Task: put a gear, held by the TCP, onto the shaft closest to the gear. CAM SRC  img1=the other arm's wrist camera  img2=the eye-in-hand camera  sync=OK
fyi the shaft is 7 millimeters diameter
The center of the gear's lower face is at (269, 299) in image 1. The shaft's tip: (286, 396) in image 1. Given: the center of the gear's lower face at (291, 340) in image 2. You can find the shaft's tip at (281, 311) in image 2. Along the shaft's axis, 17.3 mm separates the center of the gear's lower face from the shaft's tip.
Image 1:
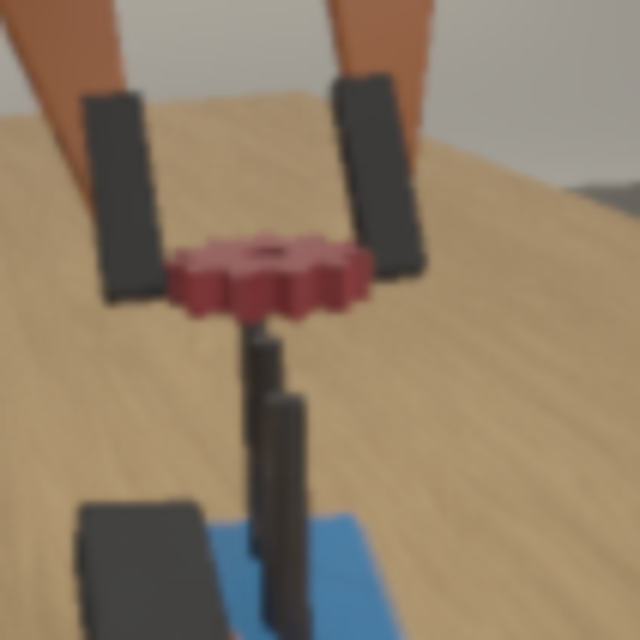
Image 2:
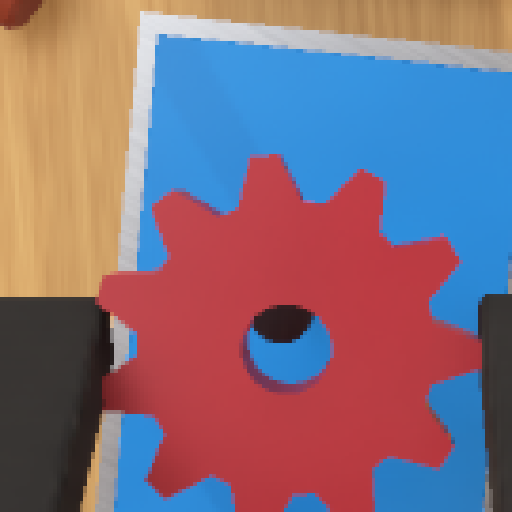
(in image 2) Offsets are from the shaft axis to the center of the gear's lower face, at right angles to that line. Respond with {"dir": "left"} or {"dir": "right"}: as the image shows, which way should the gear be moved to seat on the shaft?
{"dir": "left"}
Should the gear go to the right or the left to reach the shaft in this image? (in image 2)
The left
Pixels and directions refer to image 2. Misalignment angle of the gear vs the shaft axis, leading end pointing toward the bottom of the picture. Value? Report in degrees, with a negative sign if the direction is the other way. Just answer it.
0.0
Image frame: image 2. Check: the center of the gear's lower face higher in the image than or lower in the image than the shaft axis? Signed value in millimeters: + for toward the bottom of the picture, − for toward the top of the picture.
1.6
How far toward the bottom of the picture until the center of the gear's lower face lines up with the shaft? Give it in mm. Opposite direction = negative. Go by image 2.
-1.6
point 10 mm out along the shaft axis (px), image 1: (284, 341)
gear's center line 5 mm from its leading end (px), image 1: (267, 271)
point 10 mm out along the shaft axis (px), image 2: (275, 318)
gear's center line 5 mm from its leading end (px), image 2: (288, 345)
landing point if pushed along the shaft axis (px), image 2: (299, 325)
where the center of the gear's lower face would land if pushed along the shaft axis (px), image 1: (273, 395)
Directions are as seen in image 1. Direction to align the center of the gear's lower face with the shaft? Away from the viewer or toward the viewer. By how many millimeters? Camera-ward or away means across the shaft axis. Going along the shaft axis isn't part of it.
toward, 1.2 mm
